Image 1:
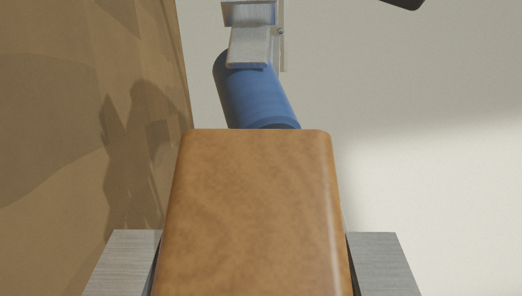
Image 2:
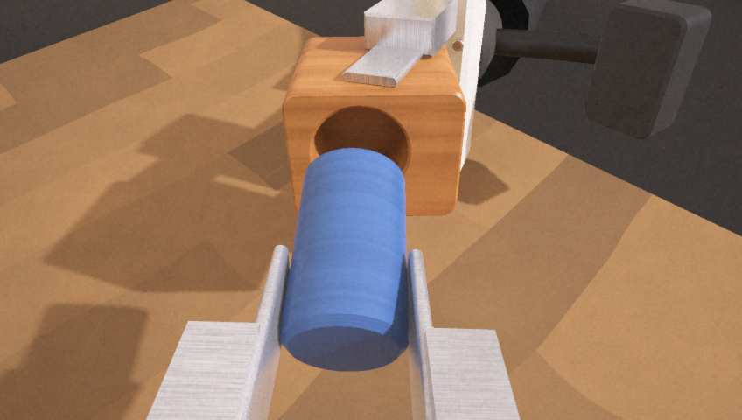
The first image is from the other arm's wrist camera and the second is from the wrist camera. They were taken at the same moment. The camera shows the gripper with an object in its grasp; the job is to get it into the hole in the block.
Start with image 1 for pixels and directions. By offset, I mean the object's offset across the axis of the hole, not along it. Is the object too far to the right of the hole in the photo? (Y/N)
Y

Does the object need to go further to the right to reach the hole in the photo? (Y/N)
N

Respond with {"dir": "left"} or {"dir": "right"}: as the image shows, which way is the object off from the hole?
{"dir": "right"}

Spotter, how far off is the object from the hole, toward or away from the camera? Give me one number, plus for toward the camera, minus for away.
-1.1 mm

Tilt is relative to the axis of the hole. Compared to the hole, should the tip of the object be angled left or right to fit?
Left.

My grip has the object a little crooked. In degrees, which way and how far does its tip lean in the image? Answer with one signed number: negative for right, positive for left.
-16°
